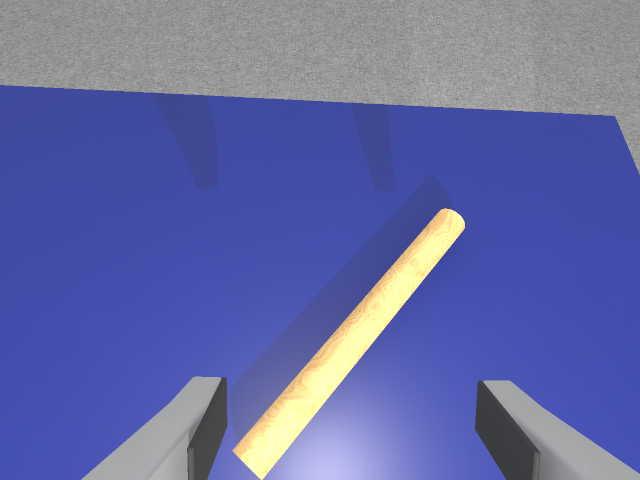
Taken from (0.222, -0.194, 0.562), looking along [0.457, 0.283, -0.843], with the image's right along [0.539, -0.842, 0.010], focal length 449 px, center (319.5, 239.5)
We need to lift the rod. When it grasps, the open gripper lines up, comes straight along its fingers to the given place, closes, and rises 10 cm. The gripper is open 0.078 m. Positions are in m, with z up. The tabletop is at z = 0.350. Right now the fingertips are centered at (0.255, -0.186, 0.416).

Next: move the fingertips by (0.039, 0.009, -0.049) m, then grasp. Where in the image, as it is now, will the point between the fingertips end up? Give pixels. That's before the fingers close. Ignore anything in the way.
(369, 341)

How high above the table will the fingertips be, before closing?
0.017 m

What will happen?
It slips out of the fingers as they lift.
